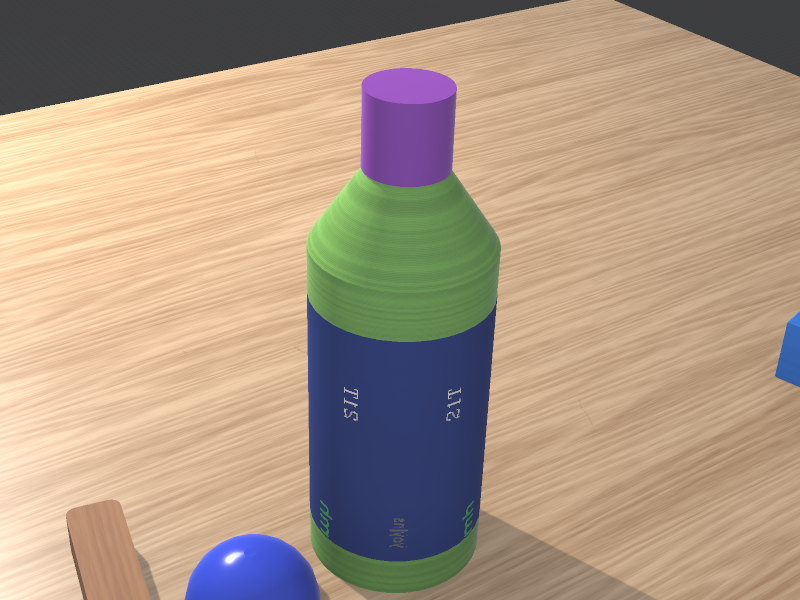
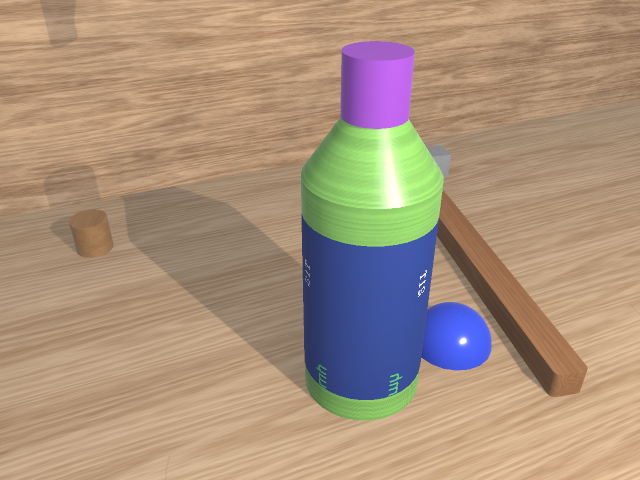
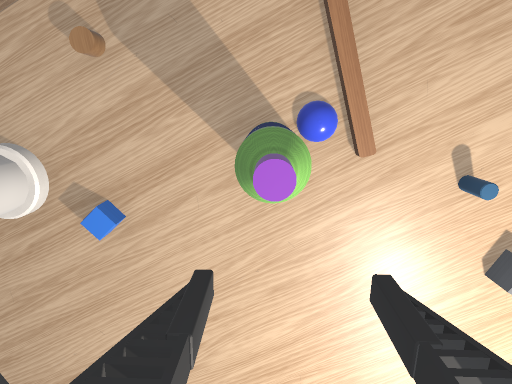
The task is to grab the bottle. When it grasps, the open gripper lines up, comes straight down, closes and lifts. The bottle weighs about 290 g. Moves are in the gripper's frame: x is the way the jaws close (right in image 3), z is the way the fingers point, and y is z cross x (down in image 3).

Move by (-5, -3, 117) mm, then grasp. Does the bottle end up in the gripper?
No.
